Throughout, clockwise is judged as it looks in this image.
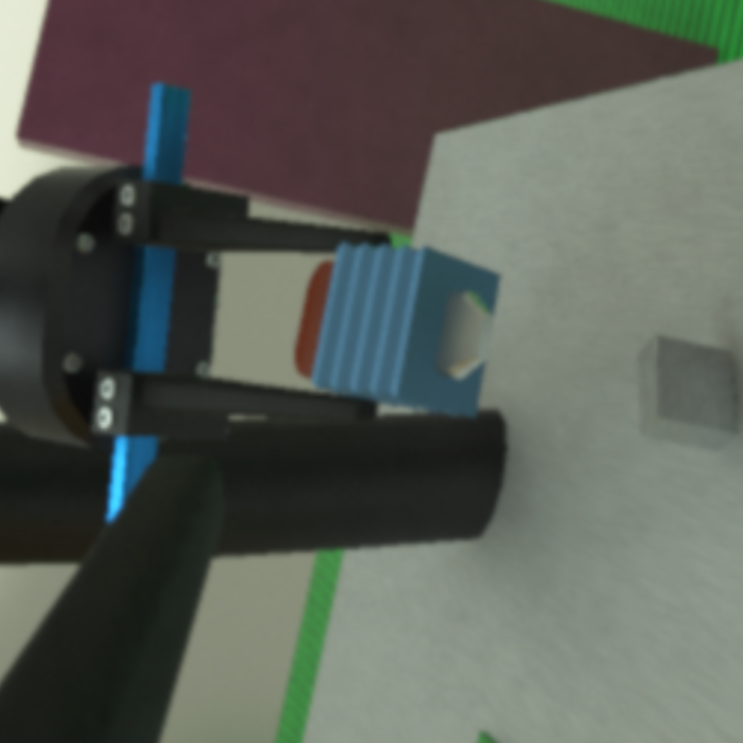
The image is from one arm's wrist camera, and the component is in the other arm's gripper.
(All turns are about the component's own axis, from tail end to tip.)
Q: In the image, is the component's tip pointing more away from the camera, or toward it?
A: Toward
